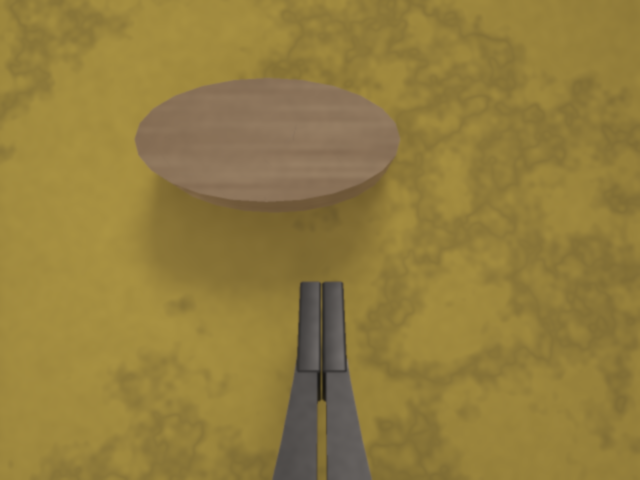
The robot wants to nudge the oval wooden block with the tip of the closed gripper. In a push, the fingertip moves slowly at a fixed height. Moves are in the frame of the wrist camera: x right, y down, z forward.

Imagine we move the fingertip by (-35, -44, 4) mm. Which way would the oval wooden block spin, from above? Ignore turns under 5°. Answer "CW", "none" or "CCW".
CW

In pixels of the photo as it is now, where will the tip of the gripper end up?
(221, 169)

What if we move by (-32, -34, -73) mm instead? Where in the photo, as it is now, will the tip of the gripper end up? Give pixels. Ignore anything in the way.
(134, 158)

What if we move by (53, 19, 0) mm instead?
(478, 354)
